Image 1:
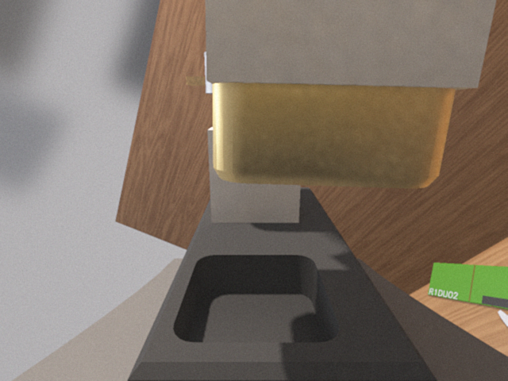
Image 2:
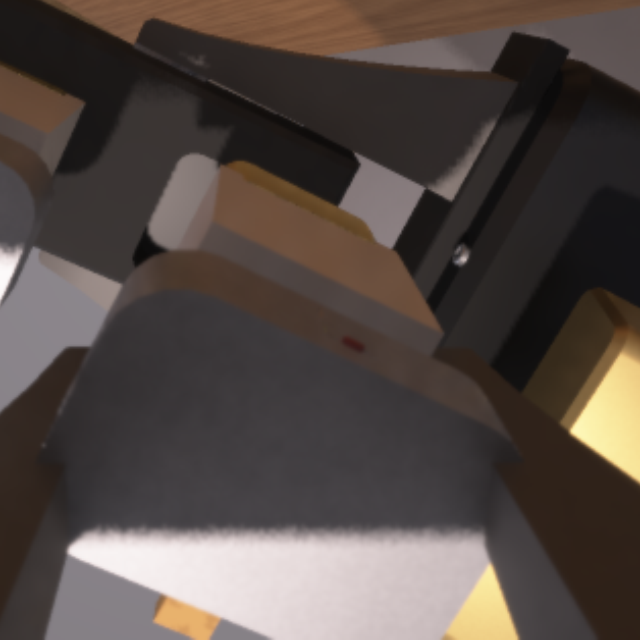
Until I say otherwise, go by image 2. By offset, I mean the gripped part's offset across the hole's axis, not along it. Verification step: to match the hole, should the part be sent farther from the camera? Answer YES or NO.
YES
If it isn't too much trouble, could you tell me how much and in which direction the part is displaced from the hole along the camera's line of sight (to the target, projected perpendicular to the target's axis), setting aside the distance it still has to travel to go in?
6.0 mm toward the camera
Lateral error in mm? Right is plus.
9.5 mm
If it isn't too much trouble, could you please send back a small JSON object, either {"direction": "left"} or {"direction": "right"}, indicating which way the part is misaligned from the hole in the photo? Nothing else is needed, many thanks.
{"direction": "right"}
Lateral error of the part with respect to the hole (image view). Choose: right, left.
Right
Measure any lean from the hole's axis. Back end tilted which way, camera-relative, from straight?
Toward the camera.
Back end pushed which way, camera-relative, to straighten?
Away from the camera.
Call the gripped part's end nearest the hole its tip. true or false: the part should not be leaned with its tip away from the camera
true
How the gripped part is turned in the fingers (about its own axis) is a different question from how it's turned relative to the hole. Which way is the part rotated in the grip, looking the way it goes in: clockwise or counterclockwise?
clockwise
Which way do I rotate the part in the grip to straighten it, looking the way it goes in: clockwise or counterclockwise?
counterclockwise
